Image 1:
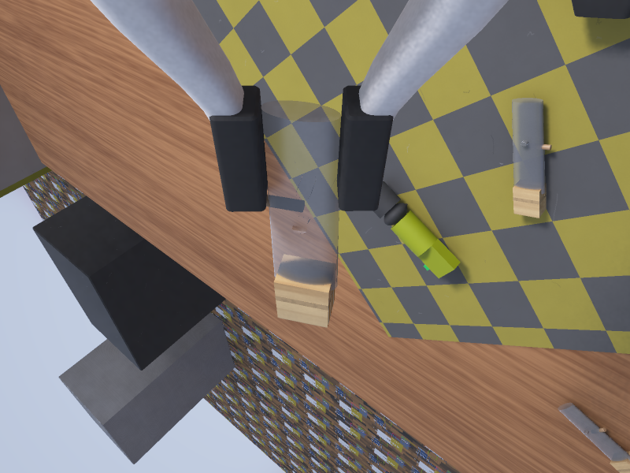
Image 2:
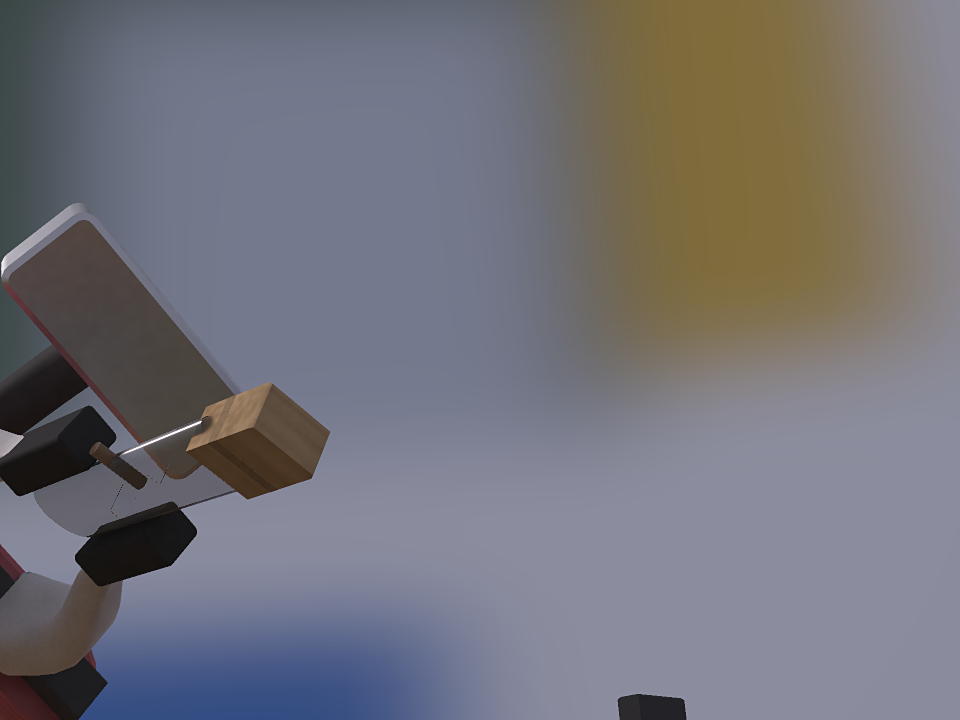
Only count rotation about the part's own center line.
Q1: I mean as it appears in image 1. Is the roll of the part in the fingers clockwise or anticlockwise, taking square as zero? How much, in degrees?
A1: 15 degrees clockwise
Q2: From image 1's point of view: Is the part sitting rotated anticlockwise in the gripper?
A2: No
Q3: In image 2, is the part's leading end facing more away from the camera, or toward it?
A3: Toward
